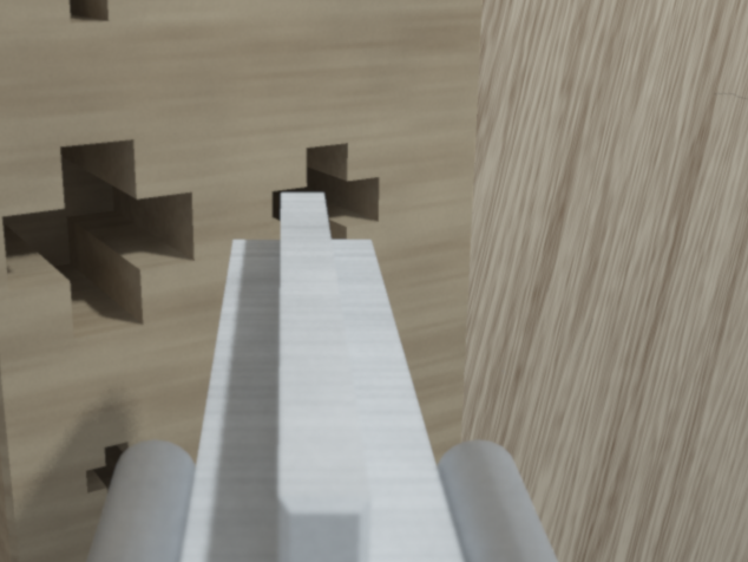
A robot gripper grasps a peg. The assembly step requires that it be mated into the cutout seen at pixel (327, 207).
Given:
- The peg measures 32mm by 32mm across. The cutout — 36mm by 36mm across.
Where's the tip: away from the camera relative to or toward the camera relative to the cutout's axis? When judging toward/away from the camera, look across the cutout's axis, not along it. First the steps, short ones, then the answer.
Tip at (301, 257), cutout at (327, 207)
Gap along the axis ≈ 44.5 mm
Pushed straight in, it lands at (220, 216)
Its miss has a component of 93.6 px toward the camera
Scale that way ≈ 3.04 px/mm
Offset = 93.6 / 3.04 = 30.8 mm
Answer: toward

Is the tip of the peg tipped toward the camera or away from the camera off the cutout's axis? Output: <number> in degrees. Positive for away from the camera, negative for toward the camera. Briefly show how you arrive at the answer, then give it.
Tip at (301, 257)
50 mm back along its center line: (306, 339)
If it were straight, that would be at (430, 323)
The difference has a component of 85.7 px toward the camera
At about 4.09 px/mm, that's 85.7 / 4.09 = 21.0 mm
Its tail end leans asin(21.0 / 50) = 25° that way, so its tip points away from the camera
Answer: 25

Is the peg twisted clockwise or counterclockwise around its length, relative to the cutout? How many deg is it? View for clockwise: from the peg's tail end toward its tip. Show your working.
Across its tip, its midline runs from (238, 257) to (364, 257)
Matched to the cutout, that would run from (238, 258) to (364, 257)
So it's rolled about 0°
Answer: 0°
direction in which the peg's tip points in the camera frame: [0.00, -0.30, 0.95]
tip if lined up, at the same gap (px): (419, 244)
